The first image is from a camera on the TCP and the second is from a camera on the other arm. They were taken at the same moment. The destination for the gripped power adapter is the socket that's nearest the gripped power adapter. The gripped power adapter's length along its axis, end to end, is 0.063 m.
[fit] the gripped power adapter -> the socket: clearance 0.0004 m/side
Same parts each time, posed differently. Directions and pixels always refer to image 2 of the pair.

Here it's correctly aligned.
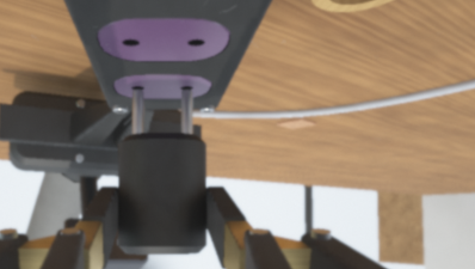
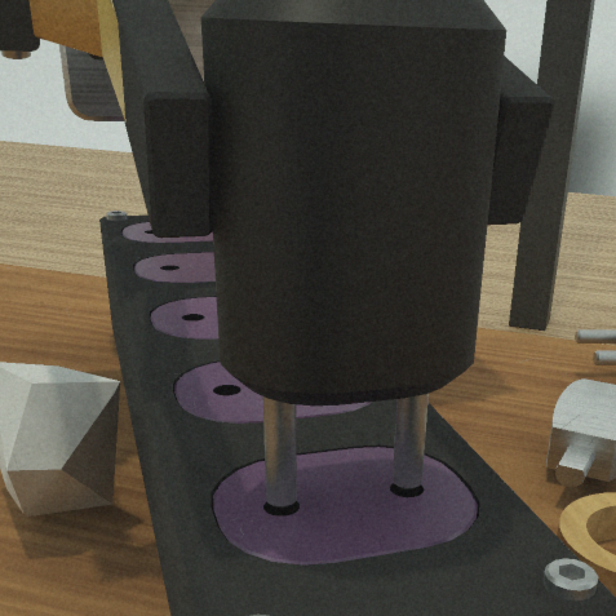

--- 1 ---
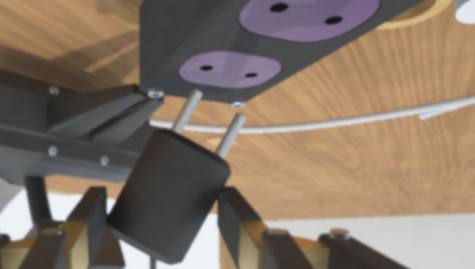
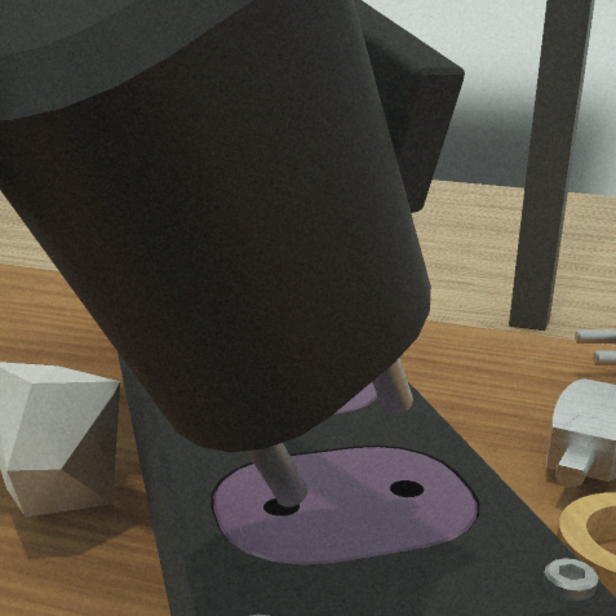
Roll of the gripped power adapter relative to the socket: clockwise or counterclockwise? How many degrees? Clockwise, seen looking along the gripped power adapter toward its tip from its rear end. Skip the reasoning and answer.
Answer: 19.2° counterclockwise

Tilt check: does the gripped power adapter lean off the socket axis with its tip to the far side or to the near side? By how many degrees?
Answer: 25.2° to the far side
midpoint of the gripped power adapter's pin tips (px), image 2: [346, 448]
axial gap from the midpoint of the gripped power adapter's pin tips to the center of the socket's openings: 0.0106 m

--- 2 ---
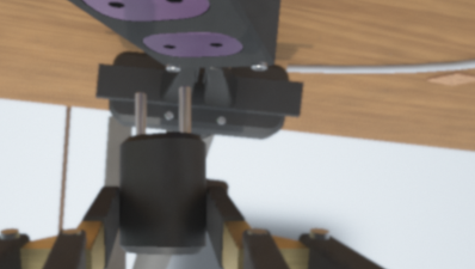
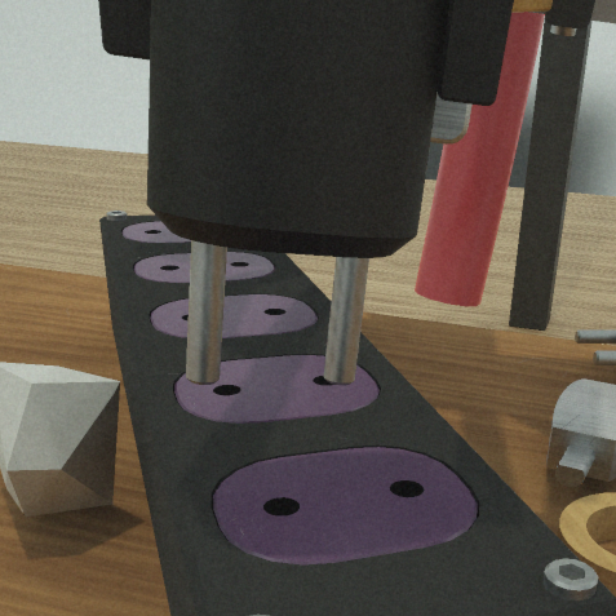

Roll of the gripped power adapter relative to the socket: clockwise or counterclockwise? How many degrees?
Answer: 2.7° counterclockwise

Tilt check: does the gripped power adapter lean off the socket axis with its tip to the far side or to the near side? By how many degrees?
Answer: 5.7° to the near side
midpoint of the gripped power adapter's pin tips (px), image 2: [272, 381]
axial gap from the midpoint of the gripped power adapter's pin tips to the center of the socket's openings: 0.0177 m

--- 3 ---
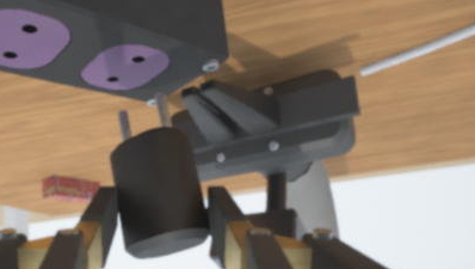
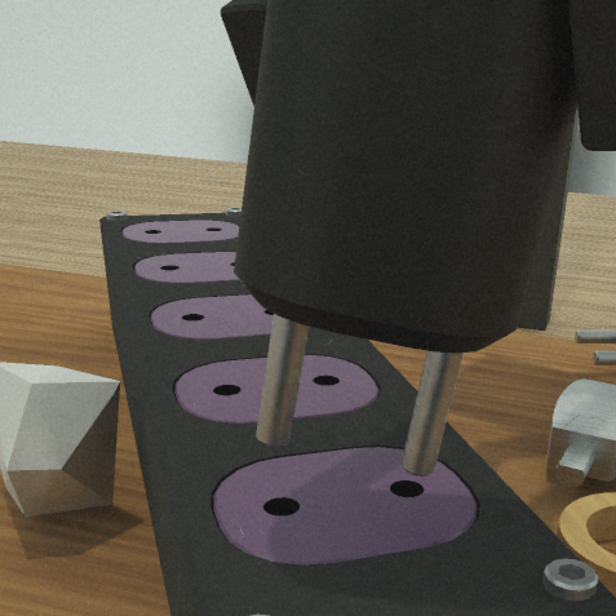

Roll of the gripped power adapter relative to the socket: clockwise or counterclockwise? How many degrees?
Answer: 22.1° clockwise

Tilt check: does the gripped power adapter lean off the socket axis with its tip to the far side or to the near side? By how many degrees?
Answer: 3.4° to the near side
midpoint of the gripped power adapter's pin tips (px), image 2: [344, 456]
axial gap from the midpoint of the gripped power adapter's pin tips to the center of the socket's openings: 0.0115 m
